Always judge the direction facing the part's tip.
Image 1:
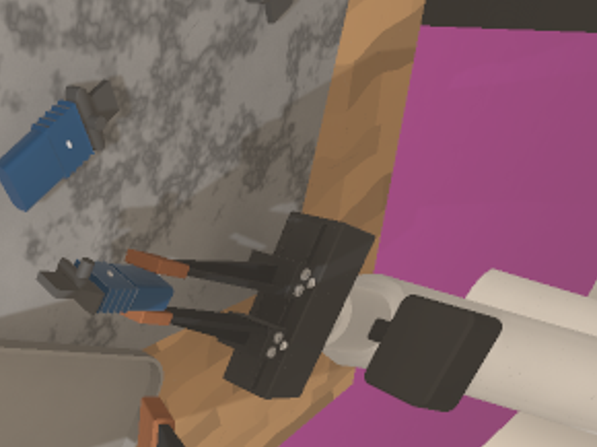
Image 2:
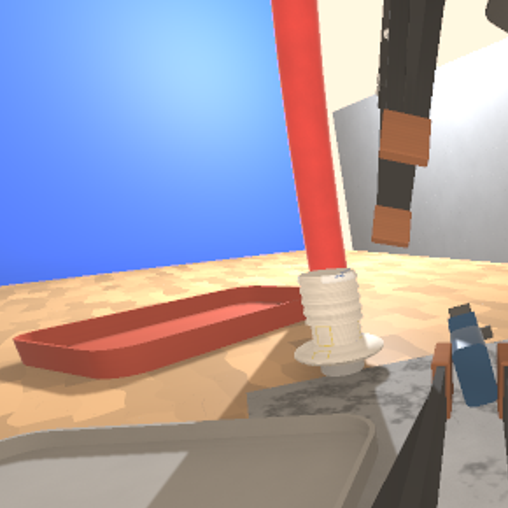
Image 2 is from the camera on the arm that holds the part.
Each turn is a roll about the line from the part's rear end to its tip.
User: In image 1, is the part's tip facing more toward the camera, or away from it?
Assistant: Toward
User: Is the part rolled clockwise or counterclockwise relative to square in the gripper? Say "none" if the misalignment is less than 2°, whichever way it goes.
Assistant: Clockwise
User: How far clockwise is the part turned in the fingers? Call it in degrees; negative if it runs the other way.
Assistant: 15
